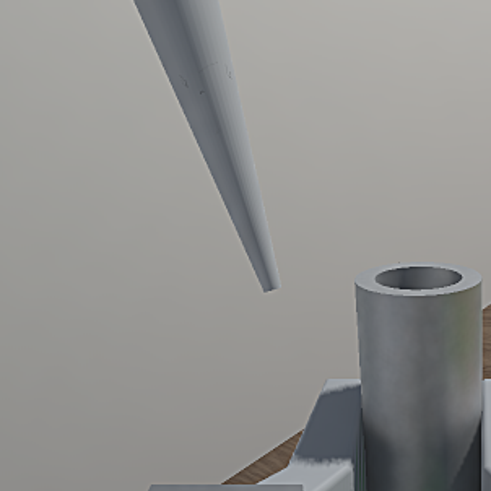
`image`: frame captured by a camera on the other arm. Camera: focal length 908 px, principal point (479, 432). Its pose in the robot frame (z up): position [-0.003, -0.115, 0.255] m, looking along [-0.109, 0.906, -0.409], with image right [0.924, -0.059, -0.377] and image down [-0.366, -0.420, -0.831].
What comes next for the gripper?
Tilt the held pipette's tail end 14 deg to the right and 14 deg nearer to the camera, pivoting on its leading end. Shift the held pipette 17.2 mm to the right and 10.5 mm further from the camera. Then slide it straight in.
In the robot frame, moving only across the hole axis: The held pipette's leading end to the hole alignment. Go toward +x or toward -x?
+x
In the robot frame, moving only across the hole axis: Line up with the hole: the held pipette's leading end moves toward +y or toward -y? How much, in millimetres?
+y, 11.9 mm
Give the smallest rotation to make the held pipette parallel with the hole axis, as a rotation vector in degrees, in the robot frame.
[12, 15, -5]
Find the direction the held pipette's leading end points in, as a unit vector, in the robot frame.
[-0.12, -0.22, -0.97]
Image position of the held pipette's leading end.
(272, 290)
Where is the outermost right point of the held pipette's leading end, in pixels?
(281, 287)
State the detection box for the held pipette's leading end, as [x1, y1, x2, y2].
[264, 287, 281, 292]
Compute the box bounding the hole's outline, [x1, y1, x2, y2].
[374, 266, 462, 289]
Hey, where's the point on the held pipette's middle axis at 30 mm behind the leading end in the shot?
(181, 13)
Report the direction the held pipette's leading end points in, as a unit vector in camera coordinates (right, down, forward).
[0.27, 0.94, 0.21]
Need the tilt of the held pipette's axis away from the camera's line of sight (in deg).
90 deg
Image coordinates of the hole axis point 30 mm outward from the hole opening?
(411, 16)
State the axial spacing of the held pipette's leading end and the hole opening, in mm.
2.1 mm
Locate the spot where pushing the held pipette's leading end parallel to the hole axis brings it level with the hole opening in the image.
(274, 307)
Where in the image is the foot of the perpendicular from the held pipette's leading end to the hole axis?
(418, 261)
